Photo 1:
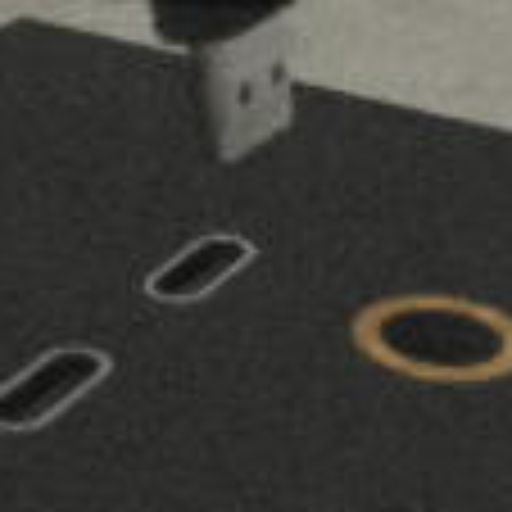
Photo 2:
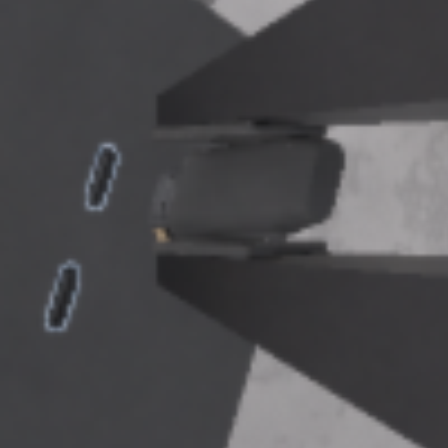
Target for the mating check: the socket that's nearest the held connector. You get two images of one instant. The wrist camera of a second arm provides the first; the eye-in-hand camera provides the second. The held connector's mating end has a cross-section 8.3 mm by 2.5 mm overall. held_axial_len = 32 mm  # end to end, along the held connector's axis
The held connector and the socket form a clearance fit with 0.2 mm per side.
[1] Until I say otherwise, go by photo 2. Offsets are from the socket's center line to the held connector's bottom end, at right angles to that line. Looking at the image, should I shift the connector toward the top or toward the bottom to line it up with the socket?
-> Shift it toward the top of the image.

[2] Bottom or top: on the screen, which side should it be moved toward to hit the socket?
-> top

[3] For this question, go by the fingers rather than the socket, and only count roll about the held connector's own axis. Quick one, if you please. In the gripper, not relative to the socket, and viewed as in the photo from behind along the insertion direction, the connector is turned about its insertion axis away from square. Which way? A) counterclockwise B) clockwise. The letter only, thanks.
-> B

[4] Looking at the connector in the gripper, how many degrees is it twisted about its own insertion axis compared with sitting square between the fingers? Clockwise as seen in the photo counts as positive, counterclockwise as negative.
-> 23°

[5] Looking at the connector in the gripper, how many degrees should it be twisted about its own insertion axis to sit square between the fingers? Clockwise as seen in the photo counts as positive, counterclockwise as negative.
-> -23°

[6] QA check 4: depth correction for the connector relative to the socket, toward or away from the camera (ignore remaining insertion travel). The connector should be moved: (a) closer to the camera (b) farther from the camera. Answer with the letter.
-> a

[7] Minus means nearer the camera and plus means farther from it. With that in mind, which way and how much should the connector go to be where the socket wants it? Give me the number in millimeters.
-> -2 mm

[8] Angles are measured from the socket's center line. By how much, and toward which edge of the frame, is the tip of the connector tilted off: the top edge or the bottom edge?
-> 4° toward the bottom edge

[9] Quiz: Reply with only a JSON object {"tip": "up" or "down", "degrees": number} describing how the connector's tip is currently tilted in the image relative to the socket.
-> {"tip": "down", "degrees": 4}

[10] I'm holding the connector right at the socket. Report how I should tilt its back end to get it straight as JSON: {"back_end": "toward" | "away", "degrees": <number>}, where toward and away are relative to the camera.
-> {"back_end": "away", "degrees": 10}

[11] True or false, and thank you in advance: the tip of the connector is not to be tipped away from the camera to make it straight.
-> True

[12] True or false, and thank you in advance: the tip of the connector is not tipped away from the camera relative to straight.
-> False
